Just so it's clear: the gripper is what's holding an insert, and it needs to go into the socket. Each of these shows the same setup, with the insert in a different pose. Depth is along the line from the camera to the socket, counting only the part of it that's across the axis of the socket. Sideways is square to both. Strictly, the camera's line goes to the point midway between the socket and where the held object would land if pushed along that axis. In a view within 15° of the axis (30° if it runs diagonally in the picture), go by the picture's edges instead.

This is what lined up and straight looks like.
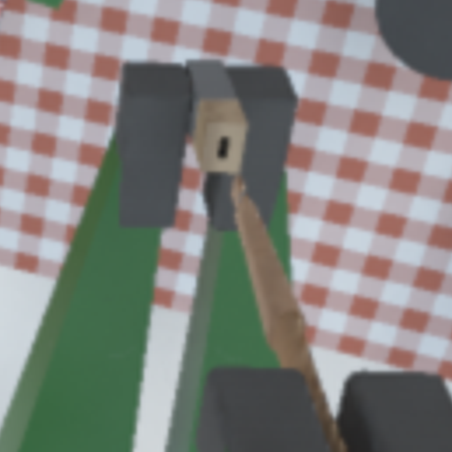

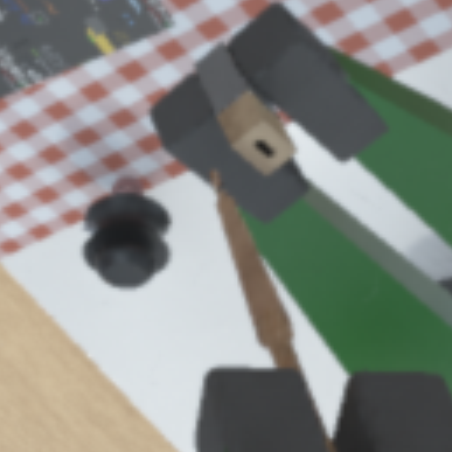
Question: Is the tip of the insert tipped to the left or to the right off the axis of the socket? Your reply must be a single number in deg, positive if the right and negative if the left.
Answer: 1
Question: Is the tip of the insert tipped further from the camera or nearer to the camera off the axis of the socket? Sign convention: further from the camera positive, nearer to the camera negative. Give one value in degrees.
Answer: 6
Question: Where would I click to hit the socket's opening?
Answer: (264, 148)
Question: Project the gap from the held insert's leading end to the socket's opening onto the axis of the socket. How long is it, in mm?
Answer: 4.1 mm
